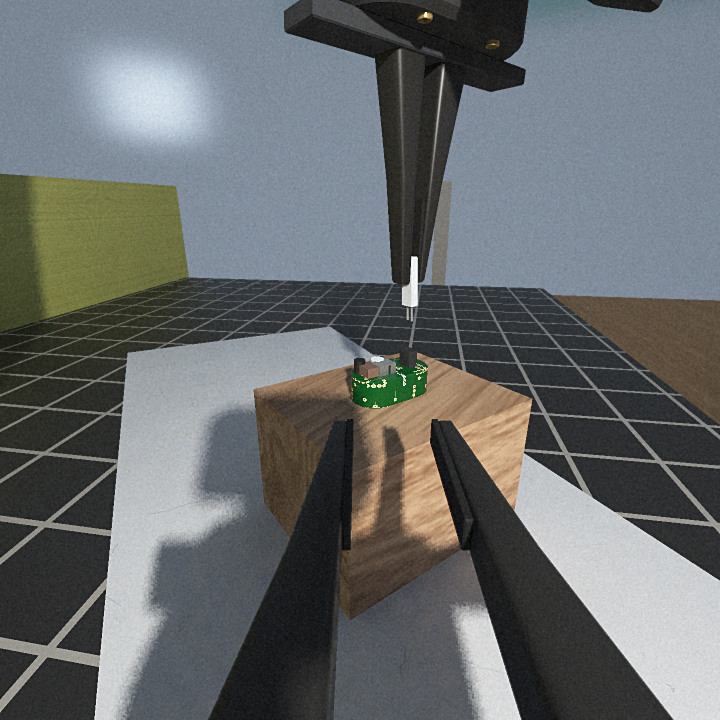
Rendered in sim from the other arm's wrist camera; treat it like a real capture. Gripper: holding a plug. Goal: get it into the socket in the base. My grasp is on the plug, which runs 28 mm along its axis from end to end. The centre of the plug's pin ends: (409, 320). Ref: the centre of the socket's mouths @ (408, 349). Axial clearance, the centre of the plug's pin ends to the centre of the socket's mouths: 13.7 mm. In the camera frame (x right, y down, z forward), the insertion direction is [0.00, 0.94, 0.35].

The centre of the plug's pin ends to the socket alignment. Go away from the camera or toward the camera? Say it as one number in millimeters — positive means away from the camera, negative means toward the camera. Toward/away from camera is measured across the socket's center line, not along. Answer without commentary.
-0.1
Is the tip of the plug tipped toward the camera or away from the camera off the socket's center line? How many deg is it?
Away, 1°
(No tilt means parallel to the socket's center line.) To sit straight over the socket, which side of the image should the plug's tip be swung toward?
Left
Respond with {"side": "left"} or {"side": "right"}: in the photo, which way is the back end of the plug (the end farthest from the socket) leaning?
{"side": "left"}
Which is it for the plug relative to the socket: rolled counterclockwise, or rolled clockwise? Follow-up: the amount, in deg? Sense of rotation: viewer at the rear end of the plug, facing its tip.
Hard to tell from this view: somewhere between 38° clockwise and 20° counterclockwise. I'd look again from closer, or from another side.
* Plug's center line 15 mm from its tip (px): (409, 287)
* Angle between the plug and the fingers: 4°
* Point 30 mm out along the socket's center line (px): (411, 284)
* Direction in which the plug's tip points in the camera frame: [0.05, 0.93, 0.36]
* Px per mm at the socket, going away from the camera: 0.7
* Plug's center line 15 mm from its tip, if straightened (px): (411, 287)
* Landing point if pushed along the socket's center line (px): (408, 349)
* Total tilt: 3°
